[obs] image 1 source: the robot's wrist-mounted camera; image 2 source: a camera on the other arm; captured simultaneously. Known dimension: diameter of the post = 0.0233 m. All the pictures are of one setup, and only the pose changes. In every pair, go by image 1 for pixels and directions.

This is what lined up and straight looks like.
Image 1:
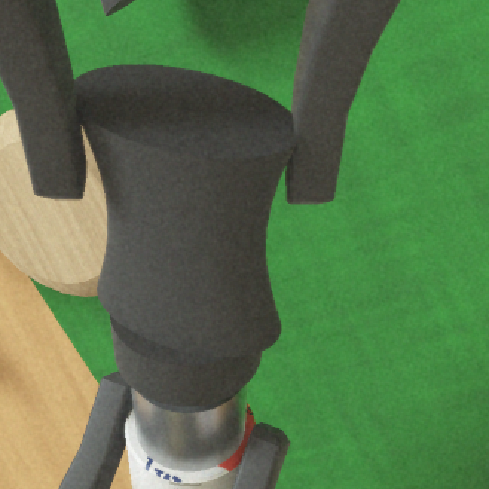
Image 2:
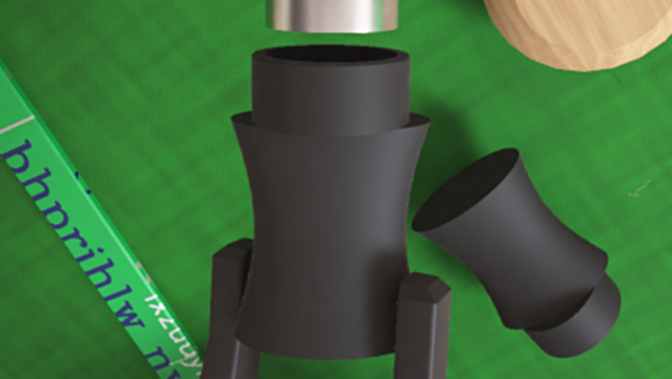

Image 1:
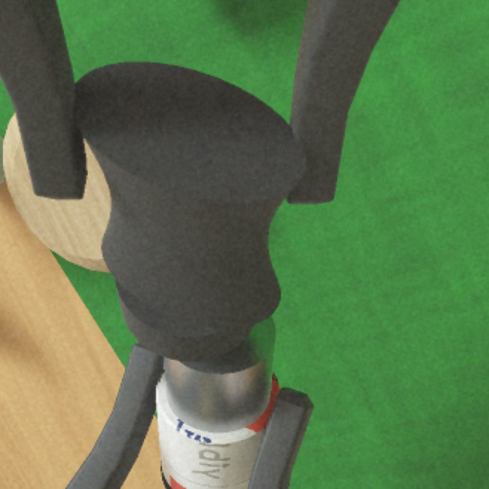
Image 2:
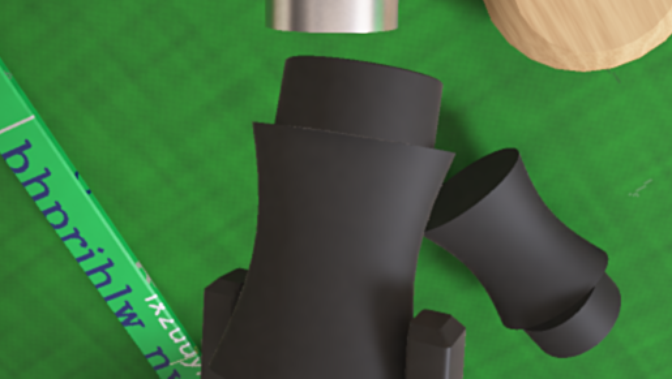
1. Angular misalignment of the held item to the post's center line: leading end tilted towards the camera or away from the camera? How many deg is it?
Away, 17.9°
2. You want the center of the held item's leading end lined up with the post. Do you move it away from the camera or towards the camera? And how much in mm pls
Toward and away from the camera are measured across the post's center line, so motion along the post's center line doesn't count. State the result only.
Towards, 1.7 mm
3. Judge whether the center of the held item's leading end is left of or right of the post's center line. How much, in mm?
Left, 5.7 mm
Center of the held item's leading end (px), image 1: (191, 297)
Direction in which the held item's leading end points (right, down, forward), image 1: [-0.03, 0.41, 0.91]
